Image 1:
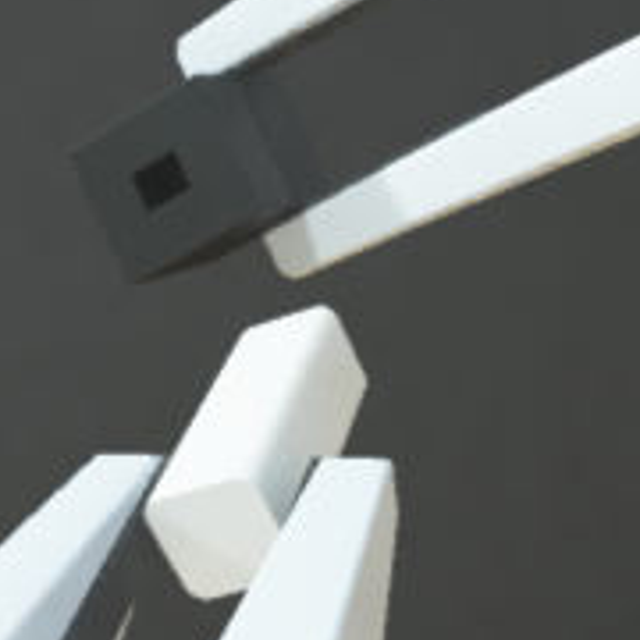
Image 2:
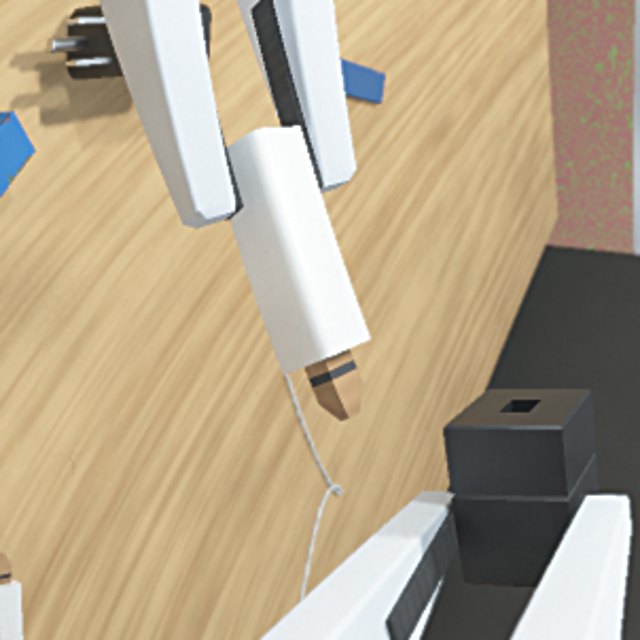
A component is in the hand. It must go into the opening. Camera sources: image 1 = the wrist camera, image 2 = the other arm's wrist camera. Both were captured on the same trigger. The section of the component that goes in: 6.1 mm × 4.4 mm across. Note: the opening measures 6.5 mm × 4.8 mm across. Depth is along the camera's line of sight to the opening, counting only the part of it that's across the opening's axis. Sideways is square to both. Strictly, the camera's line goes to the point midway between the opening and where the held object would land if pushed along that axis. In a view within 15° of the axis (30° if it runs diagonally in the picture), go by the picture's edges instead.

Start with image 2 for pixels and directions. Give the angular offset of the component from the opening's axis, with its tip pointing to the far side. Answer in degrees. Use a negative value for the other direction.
-8
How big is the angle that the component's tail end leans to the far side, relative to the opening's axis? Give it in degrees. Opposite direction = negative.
8
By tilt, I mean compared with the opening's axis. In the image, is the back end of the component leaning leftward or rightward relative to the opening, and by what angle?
Leftward, 16°
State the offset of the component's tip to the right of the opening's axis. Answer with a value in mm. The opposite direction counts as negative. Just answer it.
-26
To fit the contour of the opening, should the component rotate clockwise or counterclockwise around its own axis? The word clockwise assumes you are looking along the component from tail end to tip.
counterclockwise
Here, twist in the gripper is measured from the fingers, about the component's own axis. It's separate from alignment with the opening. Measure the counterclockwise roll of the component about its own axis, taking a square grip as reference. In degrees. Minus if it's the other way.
18
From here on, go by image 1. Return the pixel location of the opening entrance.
[160, 181]
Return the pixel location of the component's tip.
[322, 323]
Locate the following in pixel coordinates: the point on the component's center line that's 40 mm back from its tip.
[226, 526]
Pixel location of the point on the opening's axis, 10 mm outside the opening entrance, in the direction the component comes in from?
[119, 188]
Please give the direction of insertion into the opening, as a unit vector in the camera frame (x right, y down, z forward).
[0.12, -0.14, 0.98]
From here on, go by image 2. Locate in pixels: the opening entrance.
[520, 405]
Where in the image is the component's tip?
[350, 417]
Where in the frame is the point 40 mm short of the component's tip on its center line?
[259, 156]
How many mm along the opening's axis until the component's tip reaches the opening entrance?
1 mm
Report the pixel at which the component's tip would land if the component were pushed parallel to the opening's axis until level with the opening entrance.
[351, 427]
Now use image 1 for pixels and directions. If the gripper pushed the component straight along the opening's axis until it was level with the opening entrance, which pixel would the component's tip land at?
[327, 320]
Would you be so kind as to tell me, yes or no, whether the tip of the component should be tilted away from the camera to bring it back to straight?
No
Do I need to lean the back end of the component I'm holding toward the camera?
No.
